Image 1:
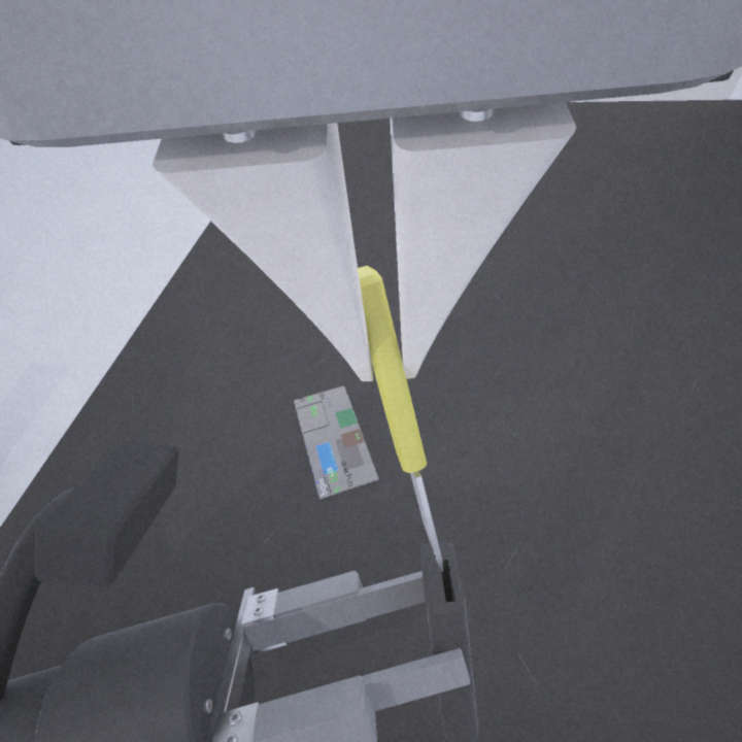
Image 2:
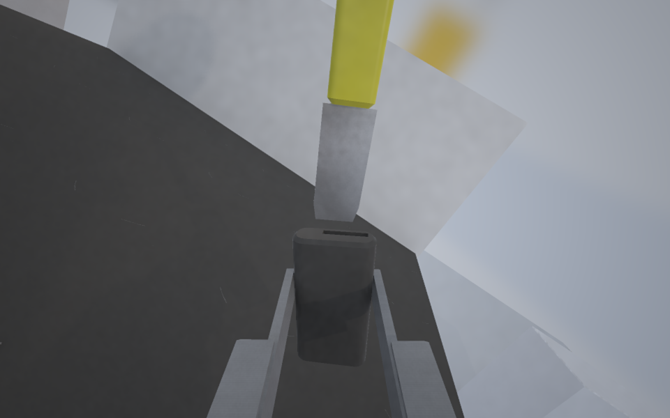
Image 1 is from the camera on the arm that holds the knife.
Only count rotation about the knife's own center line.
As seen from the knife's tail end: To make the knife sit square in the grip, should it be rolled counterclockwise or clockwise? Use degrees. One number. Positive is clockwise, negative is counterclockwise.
10
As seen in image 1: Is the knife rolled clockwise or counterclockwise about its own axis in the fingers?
Counterclockwise
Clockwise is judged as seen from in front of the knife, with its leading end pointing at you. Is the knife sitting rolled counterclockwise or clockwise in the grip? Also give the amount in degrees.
10° clockwise
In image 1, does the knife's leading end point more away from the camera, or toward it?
Away
